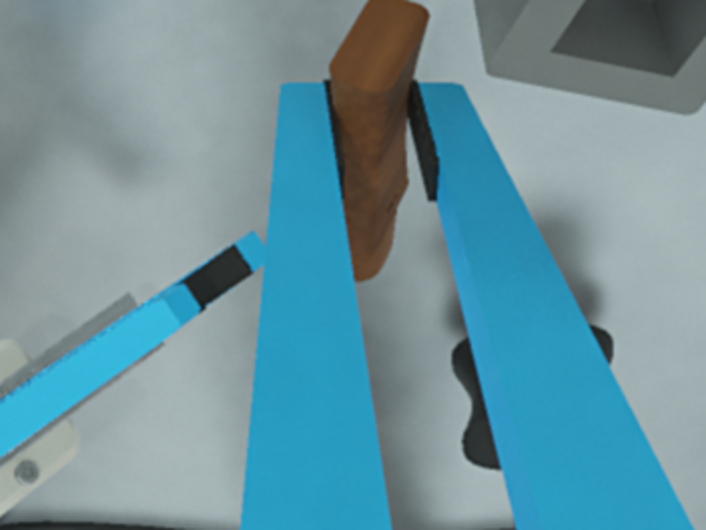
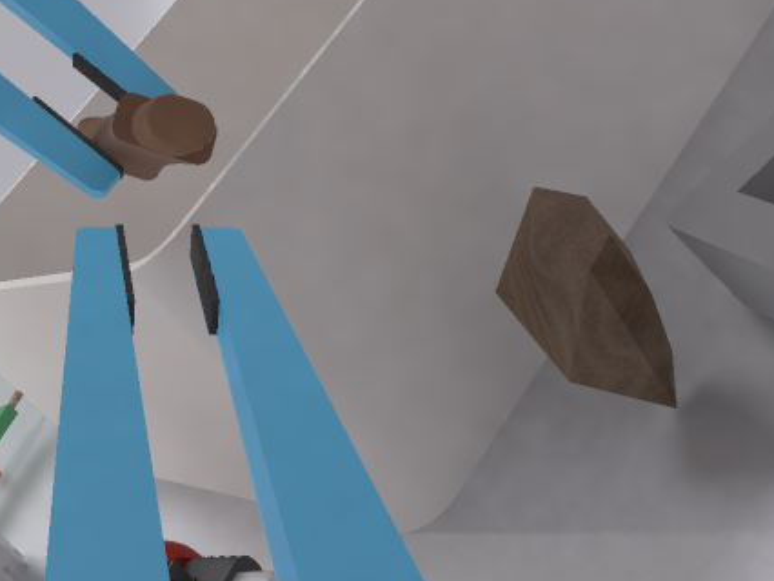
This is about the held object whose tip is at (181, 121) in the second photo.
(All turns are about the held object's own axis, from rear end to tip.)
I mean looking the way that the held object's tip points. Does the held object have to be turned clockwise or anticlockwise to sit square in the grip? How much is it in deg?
26° anticlockwise

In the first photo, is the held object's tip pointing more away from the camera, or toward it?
Away

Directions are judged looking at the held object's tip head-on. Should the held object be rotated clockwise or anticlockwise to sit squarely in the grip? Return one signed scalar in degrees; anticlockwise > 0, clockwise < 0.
-26
